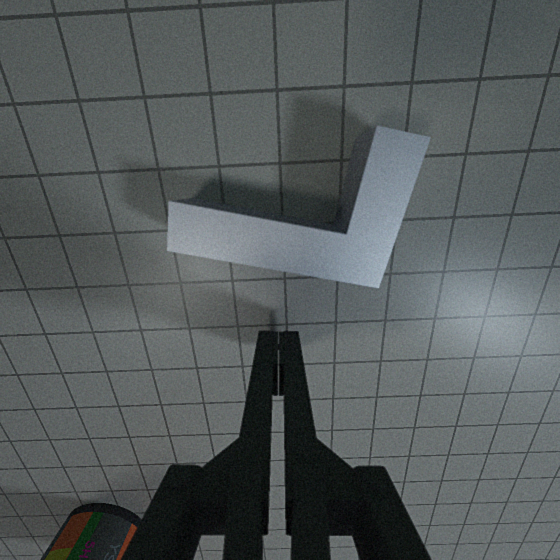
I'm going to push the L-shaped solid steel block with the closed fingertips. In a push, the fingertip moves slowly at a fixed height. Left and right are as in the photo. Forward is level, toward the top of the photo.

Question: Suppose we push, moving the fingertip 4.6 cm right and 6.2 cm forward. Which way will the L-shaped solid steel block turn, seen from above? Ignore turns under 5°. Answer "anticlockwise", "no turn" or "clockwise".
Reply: anticlockwise
